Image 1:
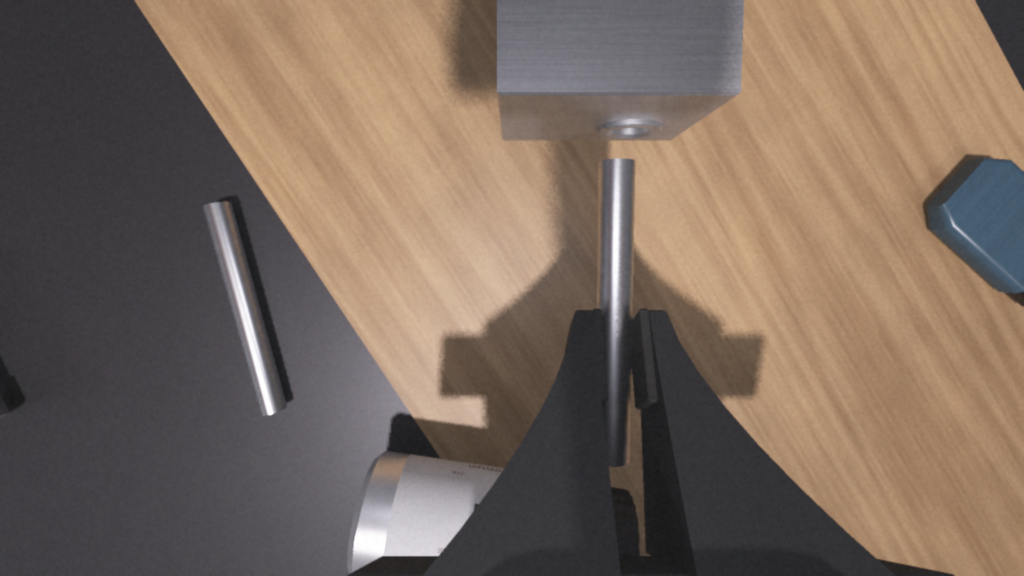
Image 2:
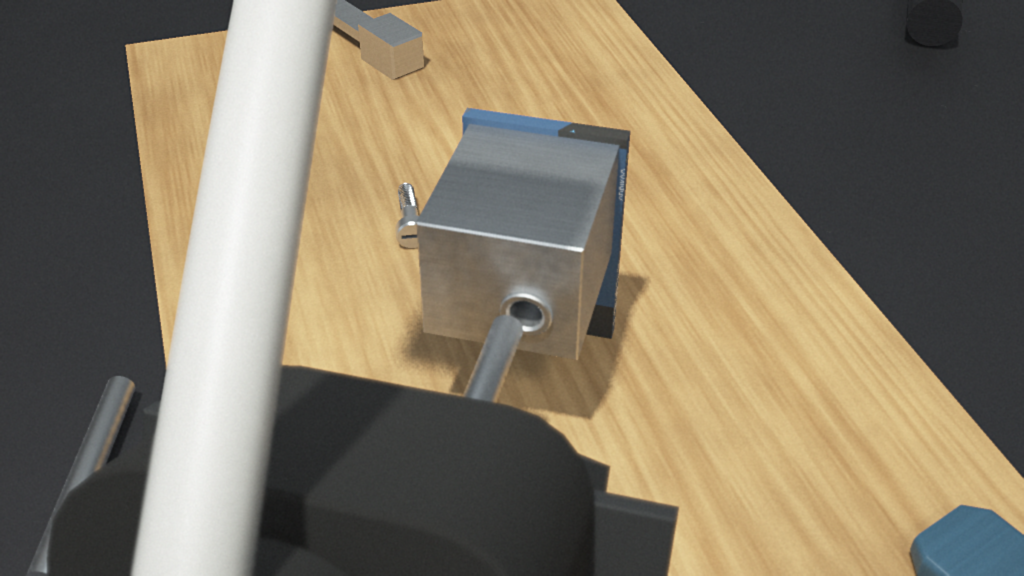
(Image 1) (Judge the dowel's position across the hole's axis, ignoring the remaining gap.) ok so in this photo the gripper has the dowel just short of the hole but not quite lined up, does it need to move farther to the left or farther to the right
farther to the right

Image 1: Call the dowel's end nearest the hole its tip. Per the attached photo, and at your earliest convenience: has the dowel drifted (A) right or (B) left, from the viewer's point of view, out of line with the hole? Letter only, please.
B

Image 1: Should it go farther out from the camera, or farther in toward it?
Farther out from the camera, 1.6 mm.

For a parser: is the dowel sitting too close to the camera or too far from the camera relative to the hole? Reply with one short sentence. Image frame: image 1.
It is too close to the camera.
